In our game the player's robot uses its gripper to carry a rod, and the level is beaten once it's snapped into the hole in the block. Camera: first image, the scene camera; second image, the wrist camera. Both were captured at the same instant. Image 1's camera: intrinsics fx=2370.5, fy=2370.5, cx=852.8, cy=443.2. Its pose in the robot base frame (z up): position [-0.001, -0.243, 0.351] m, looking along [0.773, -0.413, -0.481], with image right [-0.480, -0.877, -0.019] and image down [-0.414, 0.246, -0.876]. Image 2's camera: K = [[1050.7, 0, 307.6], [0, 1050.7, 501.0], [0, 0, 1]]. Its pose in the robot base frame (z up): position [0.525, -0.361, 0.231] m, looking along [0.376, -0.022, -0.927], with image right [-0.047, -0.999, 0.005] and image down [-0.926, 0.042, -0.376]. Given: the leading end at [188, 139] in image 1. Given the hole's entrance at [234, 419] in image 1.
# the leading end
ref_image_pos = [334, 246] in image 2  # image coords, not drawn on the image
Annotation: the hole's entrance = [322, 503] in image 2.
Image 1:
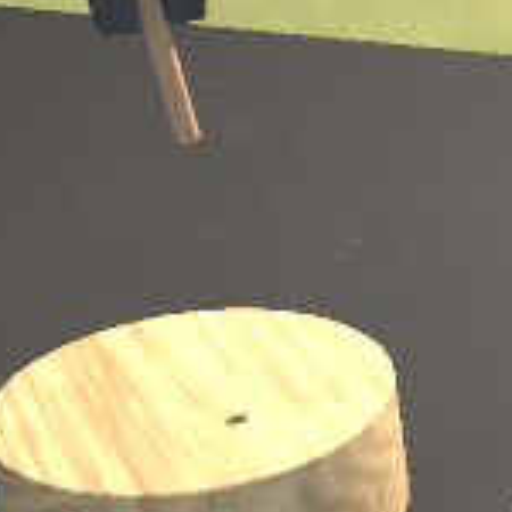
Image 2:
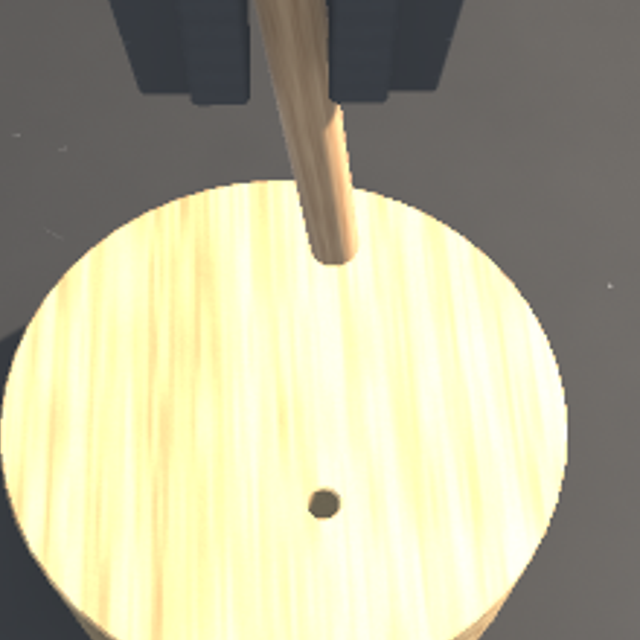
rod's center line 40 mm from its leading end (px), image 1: [148, 2]
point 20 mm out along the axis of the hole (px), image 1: [224, 355]
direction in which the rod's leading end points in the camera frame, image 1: [0.09, 0.80, 0.59]
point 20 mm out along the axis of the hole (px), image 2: [324, 461]
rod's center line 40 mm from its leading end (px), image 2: [290, 5]
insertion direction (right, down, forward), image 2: [0.00, 0.38, 0.93]
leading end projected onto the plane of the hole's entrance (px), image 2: [322, 502]
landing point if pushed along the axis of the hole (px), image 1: [234, 419]
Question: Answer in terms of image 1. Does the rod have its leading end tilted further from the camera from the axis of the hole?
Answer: yes
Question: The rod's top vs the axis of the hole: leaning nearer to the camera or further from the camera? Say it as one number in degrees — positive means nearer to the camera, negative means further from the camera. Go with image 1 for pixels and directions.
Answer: 6
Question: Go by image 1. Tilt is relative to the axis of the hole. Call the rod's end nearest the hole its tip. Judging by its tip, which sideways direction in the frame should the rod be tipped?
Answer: Left
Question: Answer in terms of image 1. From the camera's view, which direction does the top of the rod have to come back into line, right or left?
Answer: Right
